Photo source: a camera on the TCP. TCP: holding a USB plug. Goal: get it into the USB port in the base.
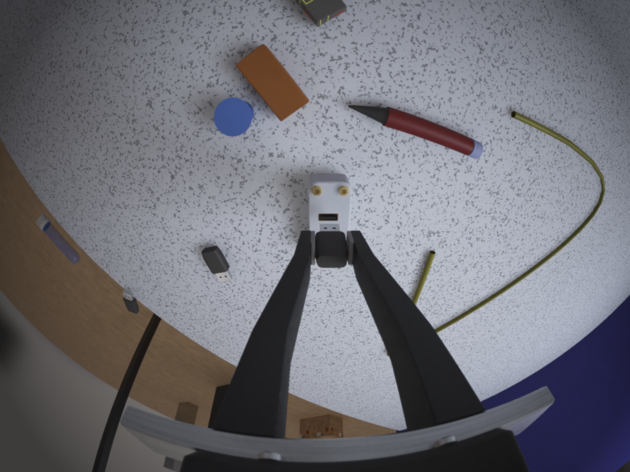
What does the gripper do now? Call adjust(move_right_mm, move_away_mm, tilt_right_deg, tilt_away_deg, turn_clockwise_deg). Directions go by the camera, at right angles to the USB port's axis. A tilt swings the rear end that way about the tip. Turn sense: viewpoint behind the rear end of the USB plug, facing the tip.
adjust(-0.2, 0.1, 0, 0, 0)
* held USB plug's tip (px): [329, 226]
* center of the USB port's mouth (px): [328, 217]
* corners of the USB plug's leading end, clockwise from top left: [319, 223], [339, 223], [338, 229], [319, 229]
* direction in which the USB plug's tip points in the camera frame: [0.01, -0.55, 0.83]
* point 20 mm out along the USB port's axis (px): [329, 233]
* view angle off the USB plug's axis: 31.6 degrees
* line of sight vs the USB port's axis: 29.6 degrees
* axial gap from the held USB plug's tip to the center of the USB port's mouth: 12 mm
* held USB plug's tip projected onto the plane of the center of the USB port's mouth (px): [328, 217]
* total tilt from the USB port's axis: 0.3 degrees
